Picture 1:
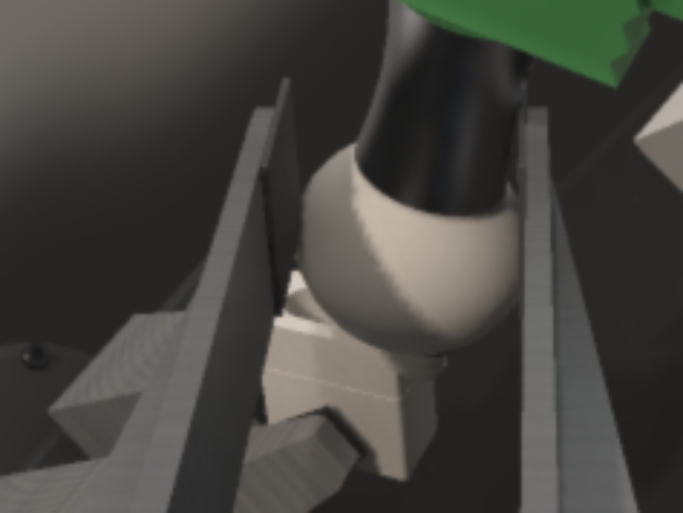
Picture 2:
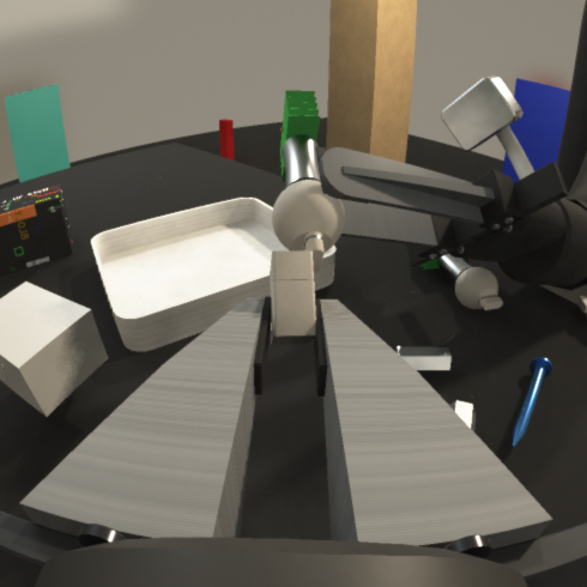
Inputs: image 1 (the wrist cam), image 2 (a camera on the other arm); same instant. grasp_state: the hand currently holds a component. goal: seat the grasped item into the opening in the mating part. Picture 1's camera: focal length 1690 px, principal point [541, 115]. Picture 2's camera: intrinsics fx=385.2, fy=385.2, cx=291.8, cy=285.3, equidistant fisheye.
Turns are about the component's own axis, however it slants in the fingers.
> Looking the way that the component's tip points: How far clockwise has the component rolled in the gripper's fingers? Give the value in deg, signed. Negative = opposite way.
19.8

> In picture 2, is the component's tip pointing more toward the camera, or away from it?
Toward
